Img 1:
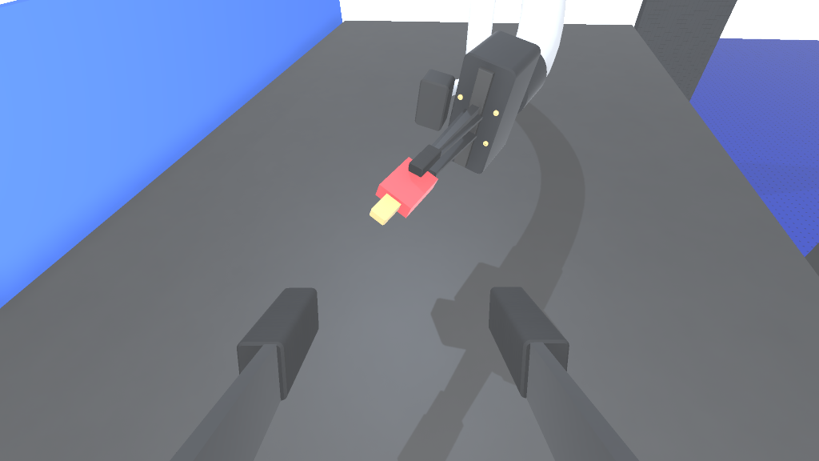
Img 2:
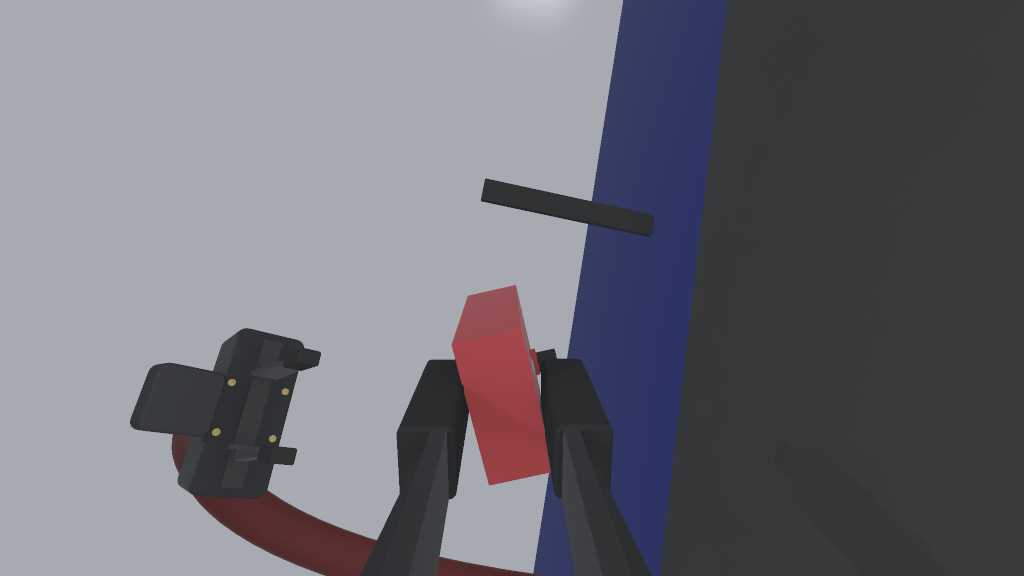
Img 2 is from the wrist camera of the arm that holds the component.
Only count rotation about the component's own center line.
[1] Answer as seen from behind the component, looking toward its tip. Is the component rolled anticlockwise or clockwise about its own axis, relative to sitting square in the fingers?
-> anticlockwise
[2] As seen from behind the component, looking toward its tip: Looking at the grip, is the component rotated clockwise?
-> no
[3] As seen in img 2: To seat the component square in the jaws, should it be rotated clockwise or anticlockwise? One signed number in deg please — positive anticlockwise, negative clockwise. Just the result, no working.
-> -13
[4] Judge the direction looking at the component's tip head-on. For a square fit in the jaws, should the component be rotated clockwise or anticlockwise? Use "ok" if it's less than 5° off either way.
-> anticlockwise
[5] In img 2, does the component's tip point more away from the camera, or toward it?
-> away
